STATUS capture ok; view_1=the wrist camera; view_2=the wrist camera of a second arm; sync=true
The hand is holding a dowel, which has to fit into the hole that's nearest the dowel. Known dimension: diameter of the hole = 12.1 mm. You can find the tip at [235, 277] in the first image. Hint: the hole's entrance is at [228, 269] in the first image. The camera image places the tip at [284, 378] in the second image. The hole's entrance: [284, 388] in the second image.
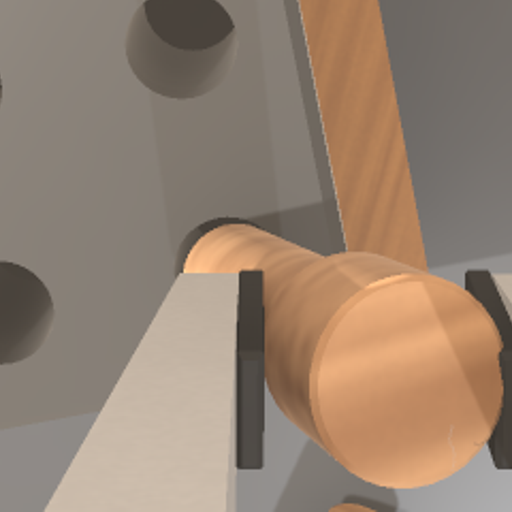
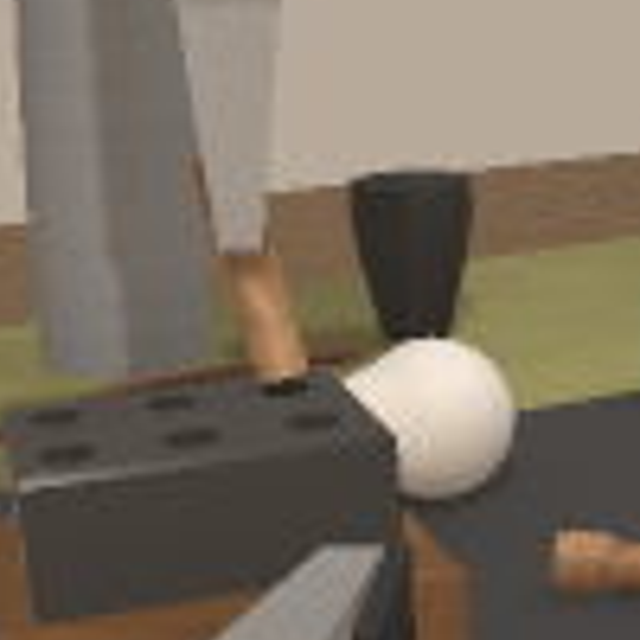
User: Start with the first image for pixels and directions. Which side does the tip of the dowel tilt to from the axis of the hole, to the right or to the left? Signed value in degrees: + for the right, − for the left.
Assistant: -15

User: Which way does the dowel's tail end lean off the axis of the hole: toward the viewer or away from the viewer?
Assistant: toward
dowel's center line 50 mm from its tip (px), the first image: [401, 375]
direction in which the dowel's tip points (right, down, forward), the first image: [-0.28, 0.05, 0.96]
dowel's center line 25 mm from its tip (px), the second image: [253, 270]
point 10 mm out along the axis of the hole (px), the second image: [281, 345]
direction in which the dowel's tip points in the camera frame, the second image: [0.28, 0.96, 0.00]
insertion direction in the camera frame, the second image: [0.01, 0.98, 0.21]
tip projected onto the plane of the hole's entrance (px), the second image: [285, 387]
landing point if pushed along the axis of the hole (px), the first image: [235, 270]
